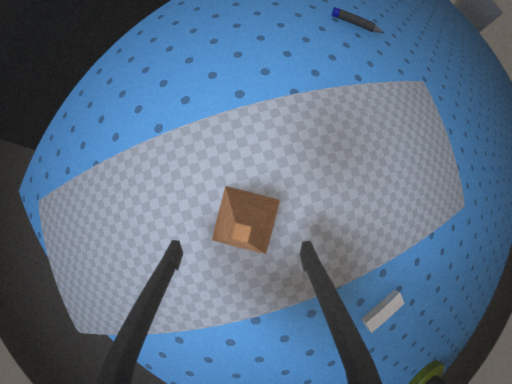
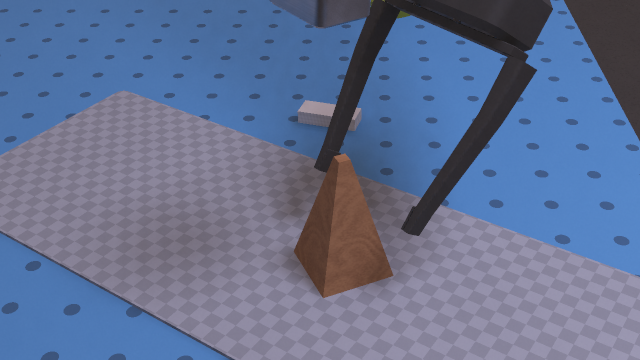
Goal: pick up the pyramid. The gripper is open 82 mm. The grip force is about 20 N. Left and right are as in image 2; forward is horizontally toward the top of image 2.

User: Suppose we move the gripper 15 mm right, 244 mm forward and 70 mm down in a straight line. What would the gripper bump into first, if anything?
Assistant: The eraser
